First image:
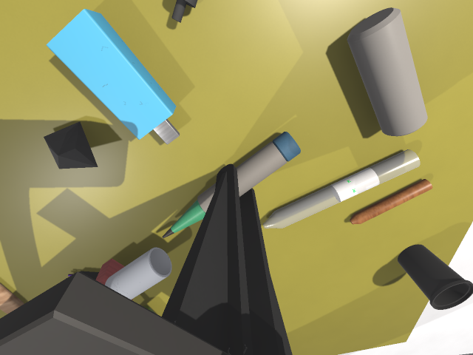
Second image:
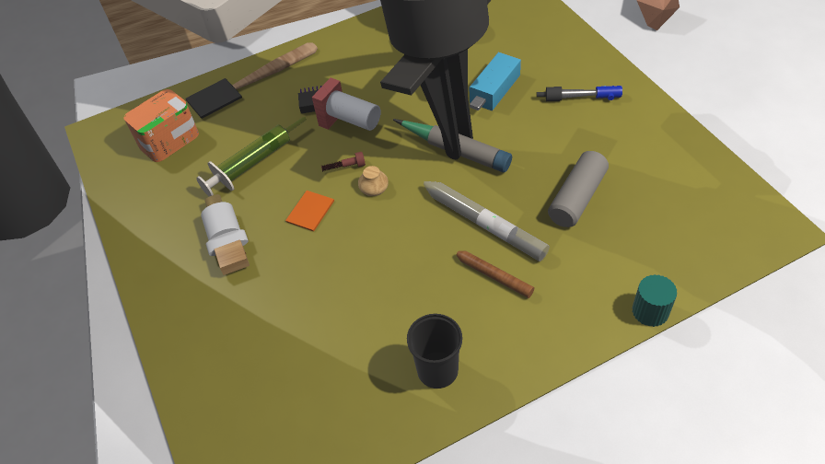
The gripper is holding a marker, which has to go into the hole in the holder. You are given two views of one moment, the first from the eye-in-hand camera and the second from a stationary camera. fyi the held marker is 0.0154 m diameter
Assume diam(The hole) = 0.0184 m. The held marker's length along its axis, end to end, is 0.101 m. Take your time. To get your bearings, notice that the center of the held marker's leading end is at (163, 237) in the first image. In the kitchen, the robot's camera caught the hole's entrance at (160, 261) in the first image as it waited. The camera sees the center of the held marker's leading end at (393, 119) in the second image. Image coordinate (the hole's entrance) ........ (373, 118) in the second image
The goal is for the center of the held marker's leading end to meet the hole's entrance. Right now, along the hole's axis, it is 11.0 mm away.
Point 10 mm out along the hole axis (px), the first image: (172, 254)
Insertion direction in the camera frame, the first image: [-0.81, 0.56, 0.19]
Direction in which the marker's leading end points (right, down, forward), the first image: [-0.79, 0.59, 0.17]
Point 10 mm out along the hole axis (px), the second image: (384, 122)
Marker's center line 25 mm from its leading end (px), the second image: (420, 130)
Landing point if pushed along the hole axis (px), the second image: (381, 115)
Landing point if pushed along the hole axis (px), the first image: (150, 245)

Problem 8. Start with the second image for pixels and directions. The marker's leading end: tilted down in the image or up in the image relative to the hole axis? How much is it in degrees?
0 degrees

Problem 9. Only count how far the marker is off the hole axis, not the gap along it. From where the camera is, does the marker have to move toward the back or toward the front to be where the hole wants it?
front

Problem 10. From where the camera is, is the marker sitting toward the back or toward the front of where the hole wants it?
back

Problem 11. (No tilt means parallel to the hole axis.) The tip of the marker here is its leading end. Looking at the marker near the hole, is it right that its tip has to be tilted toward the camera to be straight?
No

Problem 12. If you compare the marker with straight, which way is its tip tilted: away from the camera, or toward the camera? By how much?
Toward the camera, 2 degrees
